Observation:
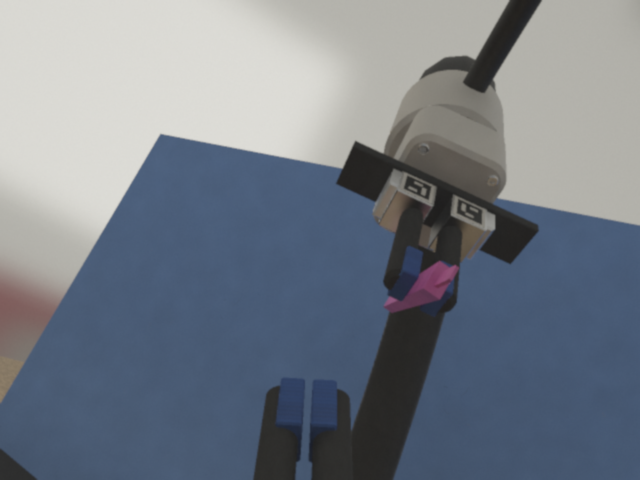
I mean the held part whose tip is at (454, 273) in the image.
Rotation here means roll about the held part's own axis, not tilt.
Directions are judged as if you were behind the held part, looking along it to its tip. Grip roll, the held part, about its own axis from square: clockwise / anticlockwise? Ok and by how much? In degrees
Anticlockwise, 10 deg

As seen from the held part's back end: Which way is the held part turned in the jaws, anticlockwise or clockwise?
Anticlockwise

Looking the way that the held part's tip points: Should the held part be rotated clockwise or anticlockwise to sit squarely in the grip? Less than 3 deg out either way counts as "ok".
Clockwise
